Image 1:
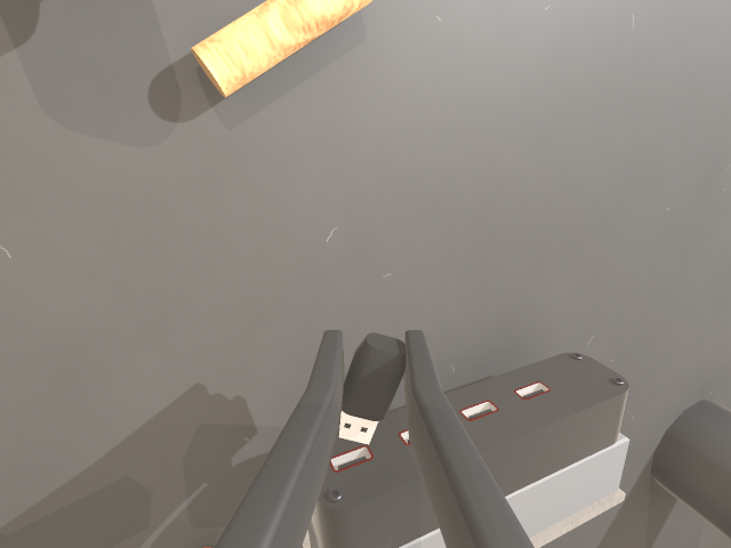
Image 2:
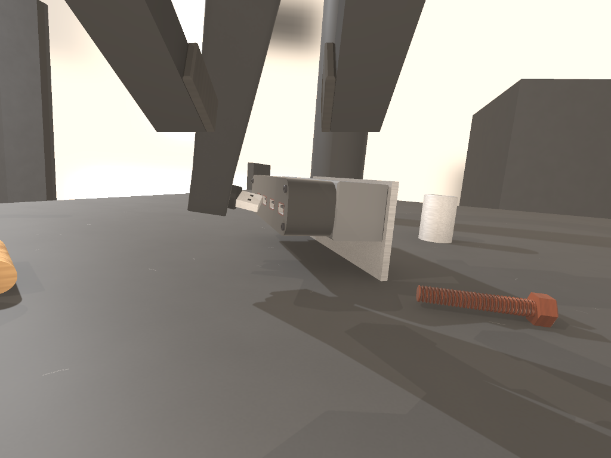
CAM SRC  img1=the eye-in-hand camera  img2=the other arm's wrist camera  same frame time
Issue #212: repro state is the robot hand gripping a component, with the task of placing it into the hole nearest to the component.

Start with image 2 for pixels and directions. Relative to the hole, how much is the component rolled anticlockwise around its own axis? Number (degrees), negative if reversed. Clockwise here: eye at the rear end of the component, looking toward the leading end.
-23.7
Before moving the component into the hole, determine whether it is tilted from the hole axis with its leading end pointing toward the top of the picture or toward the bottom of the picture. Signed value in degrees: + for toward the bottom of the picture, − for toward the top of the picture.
11.9
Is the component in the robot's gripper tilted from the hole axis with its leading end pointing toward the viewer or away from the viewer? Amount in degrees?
16.5° toward
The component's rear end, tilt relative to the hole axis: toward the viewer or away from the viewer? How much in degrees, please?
16.5° away
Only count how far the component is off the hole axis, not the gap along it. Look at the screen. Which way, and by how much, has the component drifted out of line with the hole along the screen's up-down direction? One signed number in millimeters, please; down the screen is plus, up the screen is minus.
-2.1 mm
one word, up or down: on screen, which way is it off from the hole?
up
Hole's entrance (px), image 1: (351, 458)
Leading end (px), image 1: (351, 435)
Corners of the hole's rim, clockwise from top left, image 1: (330, 459), (365, 446), (371, 457), (335, 471)
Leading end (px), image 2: (260, 203)
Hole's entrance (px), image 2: (280, 208)
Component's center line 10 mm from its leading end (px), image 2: (242, 199)
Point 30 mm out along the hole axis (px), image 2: (225, 206)
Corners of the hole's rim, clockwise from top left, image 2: (278, 202), (283, 205), (283, 214), (278, 212)
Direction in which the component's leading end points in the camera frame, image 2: [0.97, 0.25, 0.03]
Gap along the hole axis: 11.6 mm
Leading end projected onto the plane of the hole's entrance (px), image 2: (281, 204)
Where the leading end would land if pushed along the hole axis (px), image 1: (353, 463)
